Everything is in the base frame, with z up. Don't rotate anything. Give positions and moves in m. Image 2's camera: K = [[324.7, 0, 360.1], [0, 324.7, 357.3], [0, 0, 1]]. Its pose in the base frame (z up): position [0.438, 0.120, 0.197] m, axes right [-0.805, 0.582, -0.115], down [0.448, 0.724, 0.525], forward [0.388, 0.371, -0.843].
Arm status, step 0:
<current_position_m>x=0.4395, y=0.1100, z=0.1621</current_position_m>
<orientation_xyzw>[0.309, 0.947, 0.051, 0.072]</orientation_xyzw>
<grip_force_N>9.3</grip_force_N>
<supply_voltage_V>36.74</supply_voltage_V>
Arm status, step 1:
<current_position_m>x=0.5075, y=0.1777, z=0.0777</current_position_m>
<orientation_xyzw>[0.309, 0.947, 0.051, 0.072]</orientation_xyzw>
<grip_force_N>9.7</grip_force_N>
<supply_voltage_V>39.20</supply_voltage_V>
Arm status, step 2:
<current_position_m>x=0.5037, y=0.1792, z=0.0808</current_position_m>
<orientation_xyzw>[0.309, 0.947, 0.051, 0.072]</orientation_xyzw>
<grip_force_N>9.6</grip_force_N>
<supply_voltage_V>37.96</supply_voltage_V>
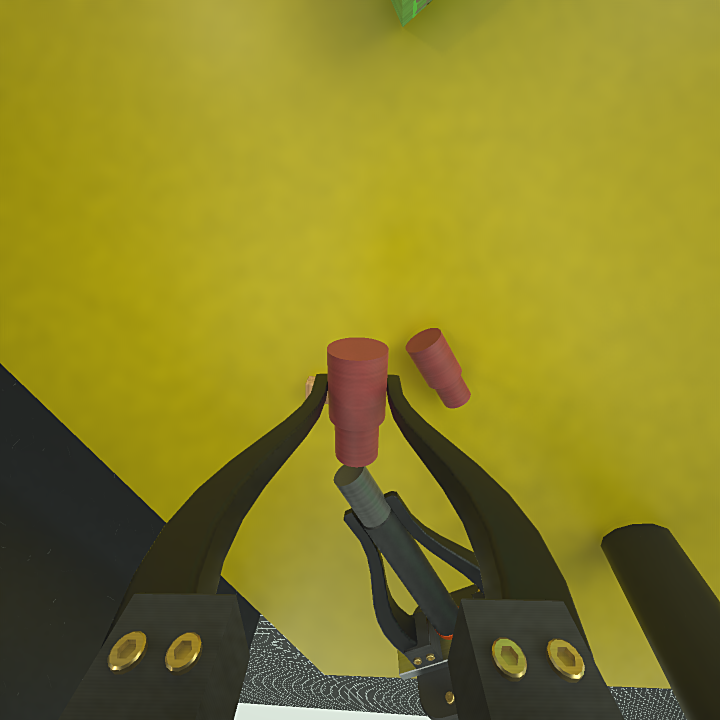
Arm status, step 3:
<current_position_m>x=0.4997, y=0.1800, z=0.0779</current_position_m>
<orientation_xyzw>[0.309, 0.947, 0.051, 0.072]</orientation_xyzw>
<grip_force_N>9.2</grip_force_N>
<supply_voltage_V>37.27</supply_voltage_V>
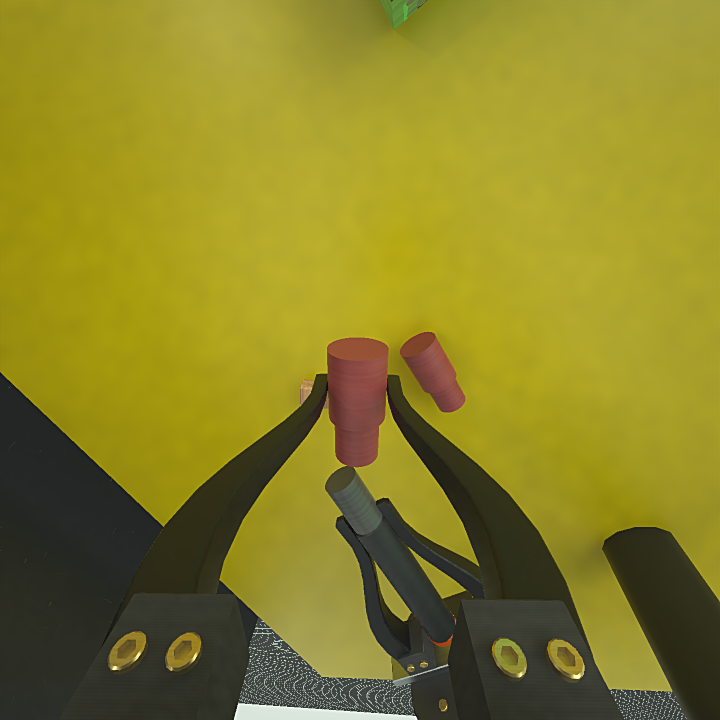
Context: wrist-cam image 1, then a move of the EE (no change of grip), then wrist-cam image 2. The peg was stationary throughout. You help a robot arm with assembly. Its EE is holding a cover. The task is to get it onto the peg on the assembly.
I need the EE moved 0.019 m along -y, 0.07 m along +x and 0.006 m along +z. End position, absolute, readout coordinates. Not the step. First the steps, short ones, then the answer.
Now at x=0.4997, y=0.1800, z=0.0779
Move by x=0.0700, y=-0.0190, z=0.0060
x: 0.4997 + 0.0700 = 0.5697
y: 0.1800 - 0.0190 = 0.1610
z: 0.0779 + 0.0060 = 0.0839
Answer: x=0.5697, y=0.1610, z=0.0839

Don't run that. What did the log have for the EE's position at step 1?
x=0.5075, y=0.1777, z=0.0777

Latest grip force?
9.2 N
